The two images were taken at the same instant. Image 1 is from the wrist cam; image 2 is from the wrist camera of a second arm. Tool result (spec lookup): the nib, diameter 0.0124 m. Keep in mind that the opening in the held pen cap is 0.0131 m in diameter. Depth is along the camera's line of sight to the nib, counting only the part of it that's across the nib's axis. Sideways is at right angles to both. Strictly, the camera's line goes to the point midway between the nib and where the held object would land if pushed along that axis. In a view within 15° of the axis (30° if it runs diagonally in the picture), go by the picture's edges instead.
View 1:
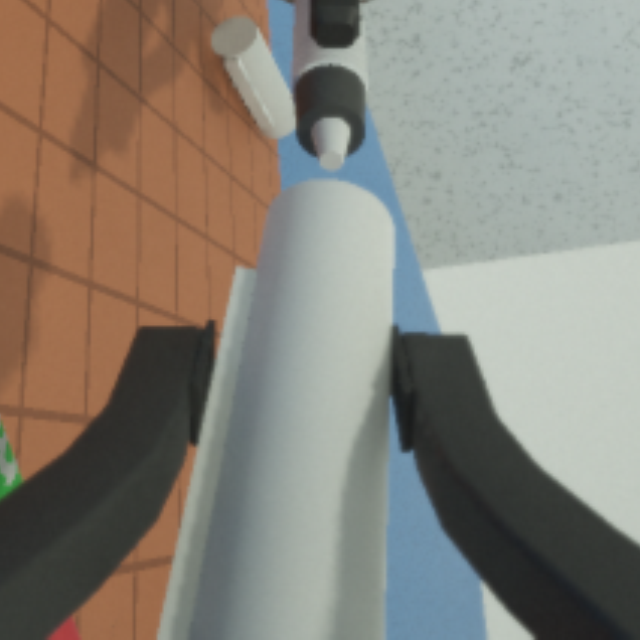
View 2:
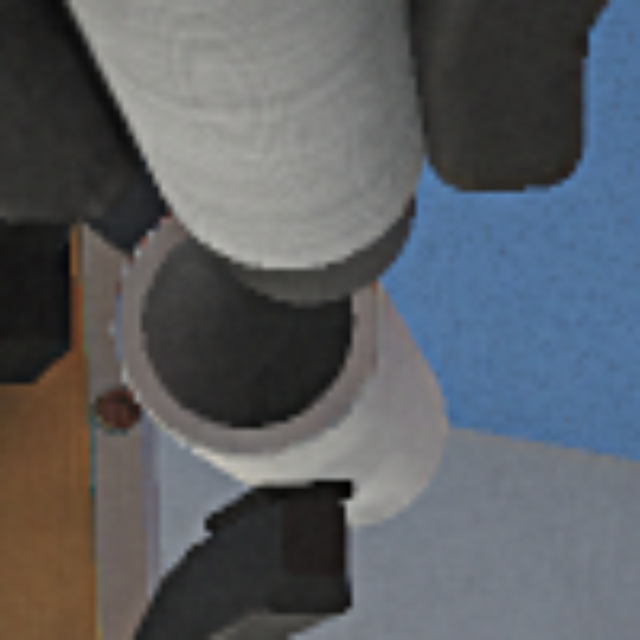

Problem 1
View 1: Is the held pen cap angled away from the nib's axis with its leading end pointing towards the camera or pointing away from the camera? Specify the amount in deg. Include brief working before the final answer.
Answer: Leading end at (329, 226)
30 mm back along its center line: (305, 447)
If it were straight, that would be at (333, 441)
The difference has a component of 6.6 px away from the camera
At about 6.59 px/mm, that's 6.6 / 6.59 = 1.0 mm
Its back end leans asin(1.0 / 30) = 2° that way, so its leading end points towards the camera
=> 2° towards
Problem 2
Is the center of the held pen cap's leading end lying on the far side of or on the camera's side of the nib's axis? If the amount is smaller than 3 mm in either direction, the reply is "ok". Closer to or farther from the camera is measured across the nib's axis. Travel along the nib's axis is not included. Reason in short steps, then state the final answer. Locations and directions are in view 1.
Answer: View 1: leading end at (329, 226), nib at (331, 160)
View 2: leading end at (247, 322), nib at (320, 235)
Let g be the gap along the axis, d the offset away from view 1's camera, and s the offset to the right in view 1
s ≈ -0.5 mm
In view 1 it looks 8.3 mm out along the axis: 0.64 g + 0.77 d = 8.3
In view 2 it looks -5.9 mm across the axis (right is positive): 0.96 d - 0.27 s = -5.9
Solving: g = 20.5 mm, d = -6.3 mm
=> camera's side
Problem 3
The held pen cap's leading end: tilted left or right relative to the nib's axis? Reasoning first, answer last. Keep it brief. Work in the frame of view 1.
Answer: Leading end at (329, 226)
30 mm back along its center line: (305, 447)
If it were straight, that would be at (333, 441)
The difference has a component of 27.3 px left
At about 9.85 px/mm, that's 27.3 / 9.85 = 2.8 mm
Its back end leans asin(2.8 / 30) = 5° that way, so its leading end points right
=> right
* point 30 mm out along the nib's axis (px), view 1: (334, 320)
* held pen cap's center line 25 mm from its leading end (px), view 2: (298, 377)
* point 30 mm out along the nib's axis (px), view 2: (360, 363)
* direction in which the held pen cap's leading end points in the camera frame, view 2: [-0.03, -0.03, -1.00]
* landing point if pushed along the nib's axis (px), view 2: (205, 230)
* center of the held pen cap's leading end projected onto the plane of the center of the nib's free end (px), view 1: (327, 127)
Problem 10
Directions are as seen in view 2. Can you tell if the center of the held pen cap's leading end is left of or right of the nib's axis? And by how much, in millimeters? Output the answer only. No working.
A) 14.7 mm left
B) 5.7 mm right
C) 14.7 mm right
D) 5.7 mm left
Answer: D
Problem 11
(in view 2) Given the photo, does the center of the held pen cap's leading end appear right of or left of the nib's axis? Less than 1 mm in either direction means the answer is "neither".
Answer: left
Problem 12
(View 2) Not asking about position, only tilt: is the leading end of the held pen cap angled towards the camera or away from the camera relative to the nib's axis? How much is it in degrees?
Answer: 4° towards
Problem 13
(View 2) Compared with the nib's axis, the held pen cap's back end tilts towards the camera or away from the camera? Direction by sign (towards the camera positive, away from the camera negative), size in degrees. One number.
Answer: -4
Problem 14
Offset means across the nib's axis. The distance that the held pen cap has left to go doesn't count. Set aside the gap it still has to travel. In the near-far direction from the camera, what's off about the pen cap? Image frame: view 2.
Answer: It's too far from the camera.
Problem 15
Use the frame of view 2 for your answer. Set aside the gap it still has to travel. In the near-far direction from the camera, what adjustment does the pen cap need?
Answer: Move it nearer the camera.
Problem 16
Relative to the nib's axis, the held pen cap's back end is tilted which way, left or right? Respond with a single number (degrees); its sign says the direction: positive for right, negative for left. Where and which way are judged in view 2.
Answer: +4
